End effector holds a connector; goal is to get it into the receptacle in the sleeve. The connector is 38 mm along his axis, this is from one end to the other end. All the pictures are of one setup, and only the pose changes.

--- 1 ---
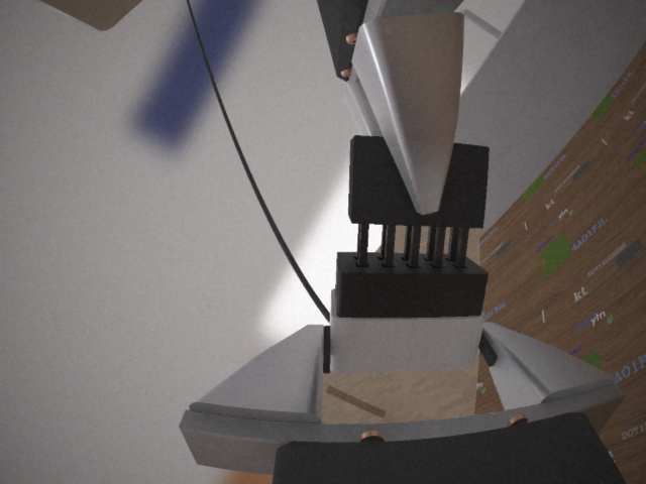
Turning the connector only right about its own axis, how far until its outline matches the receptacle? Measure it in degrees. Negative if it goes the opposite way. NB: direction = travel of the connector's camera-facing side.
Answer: 0.0
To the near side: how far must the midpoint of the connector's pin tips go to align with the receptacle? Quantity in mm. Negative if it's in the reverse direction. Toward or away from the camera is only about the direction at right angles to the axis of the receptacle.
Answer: 0.0
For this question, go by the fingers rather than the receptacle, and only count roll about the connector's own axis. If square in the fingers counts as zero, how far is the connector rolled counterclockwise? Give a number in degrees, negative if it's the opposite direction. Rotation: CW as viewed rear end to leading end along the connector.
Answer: 0.0
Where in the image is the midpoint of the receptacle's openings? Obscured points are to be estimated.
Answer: (410, 262)
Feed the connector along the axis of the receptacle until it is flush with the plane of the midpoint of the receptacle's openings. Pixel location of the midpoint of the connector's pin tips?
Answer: (410, 262)
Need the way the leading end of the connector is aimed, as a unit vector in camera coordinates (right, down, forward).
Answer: [-0.03, 0.98, 0.21]

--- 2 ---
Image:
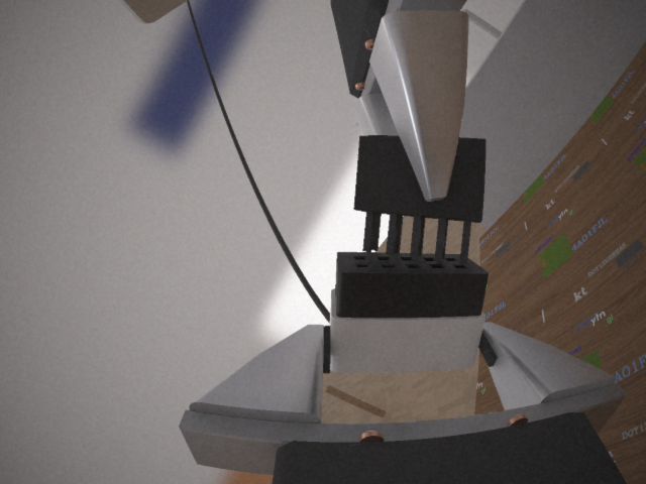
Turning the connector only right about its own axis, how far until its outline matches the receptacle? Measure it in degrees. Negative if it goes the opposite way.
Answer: 25.4
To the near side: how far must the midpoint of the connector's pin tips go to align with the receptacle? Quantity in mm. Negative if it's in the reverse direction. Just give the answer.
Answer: 2.9
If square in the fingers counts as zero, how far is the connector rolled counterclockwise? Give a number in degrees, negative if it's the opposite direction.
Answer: -25.4
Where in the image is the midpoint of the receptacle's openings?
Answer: (410, 262)
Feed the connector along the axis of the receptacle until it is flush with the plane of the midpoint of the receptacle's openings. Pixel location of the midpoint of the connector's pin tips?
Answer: (415, 260)
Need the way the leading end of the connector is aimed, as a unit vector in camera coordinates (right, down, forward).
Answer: [-0.09, 0.99, 0.05]

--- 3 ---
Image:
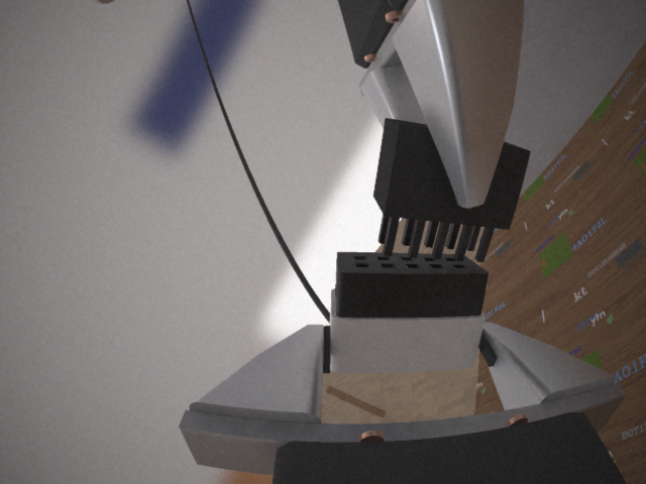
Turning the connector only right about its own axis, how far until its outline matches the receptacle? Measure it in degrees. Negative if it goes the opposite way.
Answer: -3.8
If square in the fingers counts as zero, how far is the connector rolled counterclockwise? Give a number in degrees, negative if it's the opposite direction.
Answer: 1.8
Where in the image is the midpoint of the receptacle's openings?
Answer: (410, 262)
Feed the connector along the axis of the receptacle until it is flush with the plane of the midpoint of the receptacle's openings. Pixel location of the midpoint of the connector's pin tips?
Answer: (430, 264)
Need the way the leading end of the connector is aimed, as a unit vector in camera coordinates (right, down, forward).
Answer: [-0.11, 0.90, 0.41]

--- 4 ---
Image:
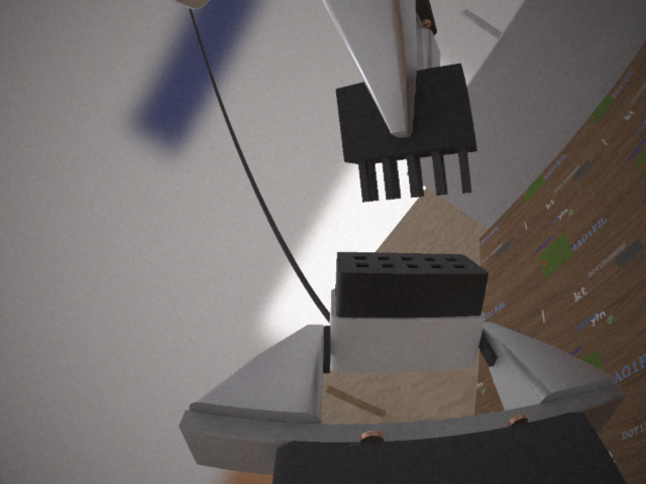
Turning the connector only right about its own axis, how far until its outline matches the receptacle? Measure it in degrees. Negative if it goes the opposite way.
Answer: 27.0
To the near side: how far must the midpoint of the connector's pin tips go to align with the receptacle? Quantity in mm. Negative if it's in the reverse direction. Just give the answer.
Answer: 2.1
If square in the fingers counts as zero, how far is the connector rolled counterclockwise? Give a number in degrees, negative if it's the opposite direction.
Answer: -0.3
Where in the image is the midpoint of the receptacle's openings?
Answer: (410, 262)
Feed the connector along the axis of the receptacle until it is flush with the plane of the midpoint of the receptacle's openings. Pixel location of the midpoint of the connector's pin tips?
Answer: (412, 260)
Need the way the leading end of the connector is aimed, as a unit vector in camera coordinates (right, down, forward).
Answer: [0.11, 0.99, 0.09]

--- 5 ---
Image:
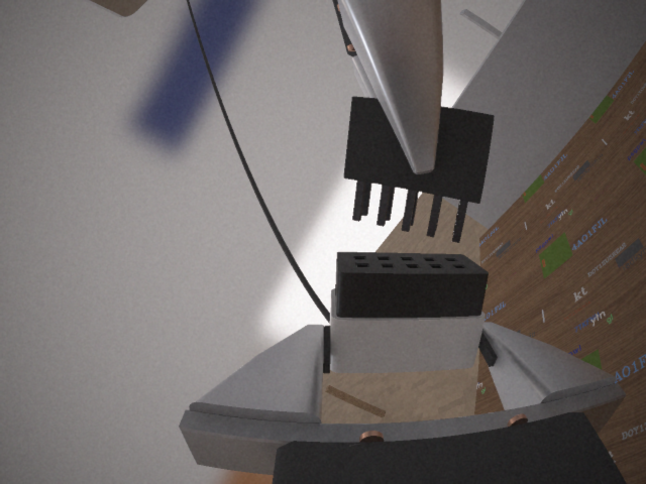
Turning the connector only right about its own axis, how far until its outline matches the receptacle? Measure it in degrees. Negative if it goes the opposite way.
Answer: 22.0
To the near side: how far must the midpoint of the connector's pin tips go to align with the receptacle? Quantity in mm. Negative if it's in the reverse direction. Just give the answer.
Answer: 1.0
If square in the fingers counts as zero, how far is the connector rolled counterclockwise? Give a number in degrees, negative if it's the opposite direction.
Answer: -14.1
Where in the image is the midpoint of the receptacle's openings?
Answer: (410, 262)
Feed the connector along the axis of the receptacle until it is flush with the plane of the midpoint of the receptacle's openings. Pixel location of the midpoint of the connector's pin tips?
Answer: (404, 261)
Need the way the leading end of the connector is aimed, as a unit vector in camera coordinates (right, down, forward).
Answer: [-0.10, 0.94, 0.32]
